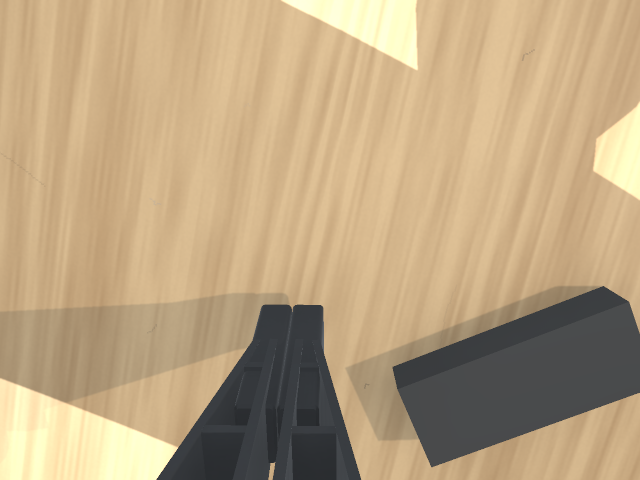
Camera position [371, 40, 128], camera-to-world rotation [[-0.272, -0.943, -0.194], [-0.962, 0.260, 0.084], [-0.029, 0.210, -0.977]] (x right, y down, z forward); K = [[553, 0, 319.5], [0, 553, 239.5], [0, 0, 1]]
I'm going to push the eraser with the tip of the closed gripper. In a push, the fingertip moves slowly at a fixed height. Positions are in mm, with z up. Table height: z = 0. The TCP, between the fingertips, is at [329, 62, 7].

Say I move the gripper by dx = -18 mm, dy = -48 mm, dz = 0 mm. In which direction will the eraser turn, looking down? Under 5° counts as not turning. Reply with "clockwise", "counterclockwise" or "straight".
straight

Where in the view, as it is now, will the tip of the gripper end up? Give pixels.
[517, 348]

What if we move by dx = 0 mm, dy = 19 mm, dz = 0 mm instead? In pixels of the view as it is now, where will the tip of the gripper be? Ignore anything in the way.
[215, 347]

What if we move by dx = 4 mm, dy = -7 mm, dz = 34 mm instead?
[313, 371]

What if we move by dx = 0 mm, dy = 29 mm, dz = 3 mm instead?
[172, 363]

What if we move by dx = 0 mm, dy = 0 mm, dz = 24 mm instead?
[283, 375]

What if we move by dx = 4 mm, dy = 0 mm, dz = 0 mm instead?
[287, 310]
